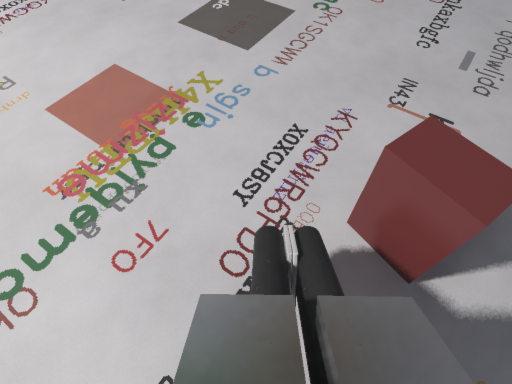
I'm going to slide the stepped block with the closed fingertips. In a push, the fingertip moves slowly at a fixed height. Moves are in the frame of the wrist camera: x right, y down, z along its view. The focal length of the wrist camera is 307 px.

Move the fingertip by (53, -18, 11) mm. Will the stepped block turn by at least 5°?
No.

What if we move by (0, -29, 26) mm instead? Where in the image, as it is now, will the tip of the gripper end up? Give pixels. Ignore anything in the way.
(281, 180)

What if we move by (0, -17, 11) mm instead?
(284, 206)
